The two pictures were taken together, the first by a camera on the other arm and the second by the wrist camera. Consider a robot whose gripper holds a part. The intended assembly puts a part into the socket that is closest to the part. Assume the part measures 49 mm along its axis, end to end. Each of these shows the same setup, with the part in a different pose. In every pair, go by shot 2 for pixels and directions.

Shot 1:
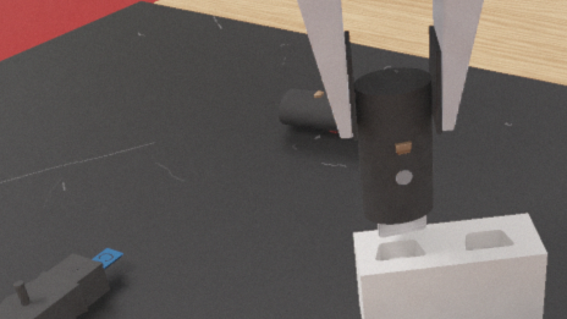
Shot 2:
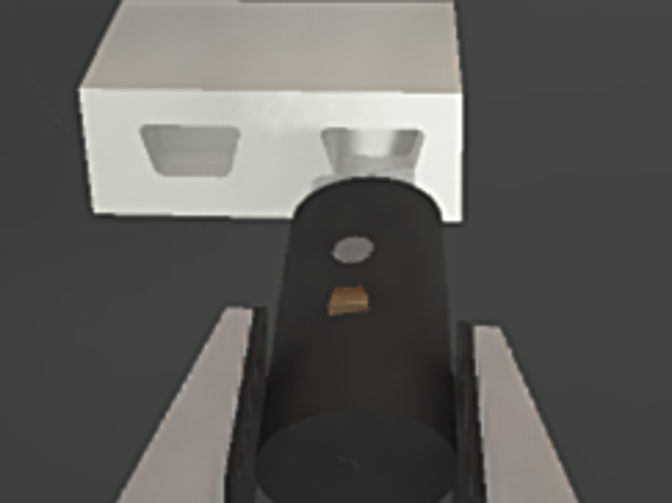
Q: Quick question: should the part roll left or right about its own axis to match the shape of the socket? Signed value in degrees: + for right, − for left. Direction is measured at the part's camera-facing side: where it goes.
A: 8

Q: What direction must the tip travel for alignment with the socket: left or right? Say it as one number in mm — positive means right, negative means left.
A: 1

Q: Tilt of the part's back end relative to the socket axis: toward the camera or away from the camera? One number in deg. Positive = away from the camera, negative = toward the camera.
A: -3

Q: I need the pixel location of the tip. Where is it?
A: [367, 196]

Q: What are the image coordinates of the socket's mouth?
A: [373, 154]

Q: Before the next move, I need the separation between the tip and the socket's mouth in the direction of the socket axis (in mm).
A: 7 mm

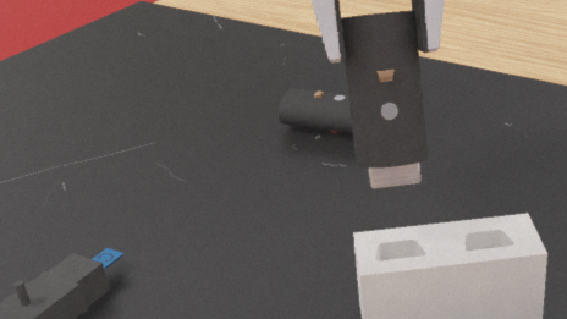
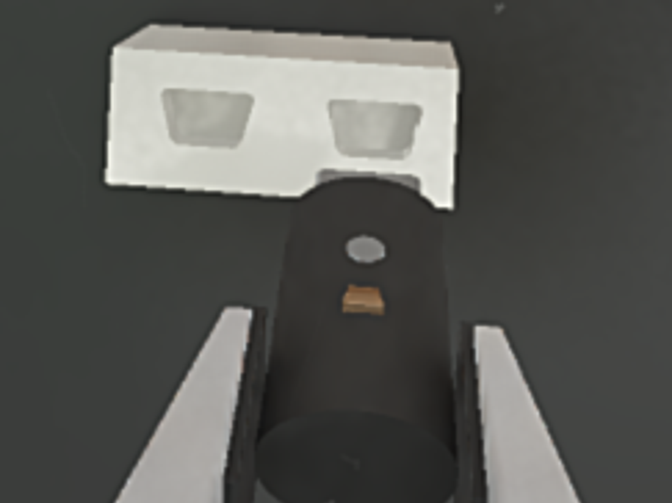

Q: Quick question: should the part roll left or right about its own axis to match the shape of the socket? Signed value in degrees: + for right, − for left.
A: 0

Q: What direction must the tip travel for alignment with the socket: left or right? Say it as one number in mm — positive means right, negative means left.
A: 1

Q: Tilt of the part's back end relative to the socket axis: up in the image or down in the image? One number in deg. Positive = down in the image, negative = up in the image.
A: 18

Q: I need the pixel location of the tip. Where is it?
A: [367, 196]

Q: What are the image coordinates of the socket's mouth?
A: [374, 129]

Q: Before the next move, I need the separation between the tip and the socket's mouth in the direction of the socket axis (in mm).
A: 21 mm

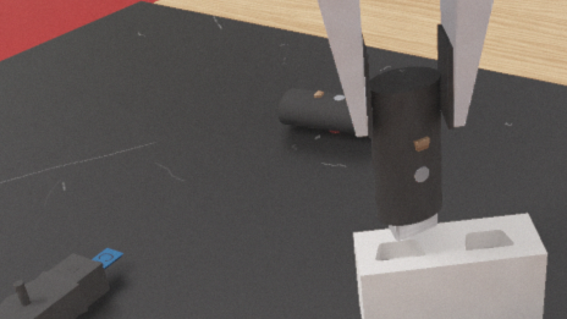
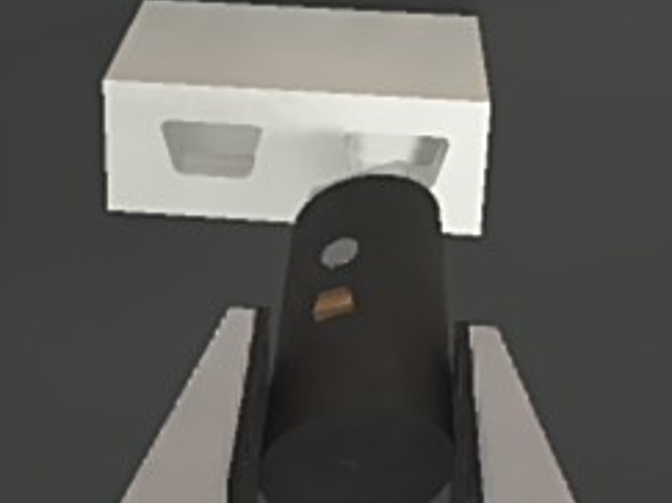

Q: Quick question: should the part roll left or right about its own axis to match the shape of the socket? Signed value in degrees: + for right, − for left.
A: 24

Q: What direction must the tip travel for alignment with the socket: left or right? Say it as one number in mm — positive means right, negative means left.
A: 4

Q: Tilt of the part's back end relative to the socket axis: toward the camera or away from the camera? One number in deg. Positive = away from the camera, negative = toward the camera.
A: 0

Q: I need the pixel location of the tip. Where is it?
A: [367, 196]

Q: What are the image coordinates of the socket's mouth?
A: [396, 161]

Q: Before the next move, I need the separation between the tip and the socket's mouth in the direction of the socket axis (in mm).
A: 6 mm
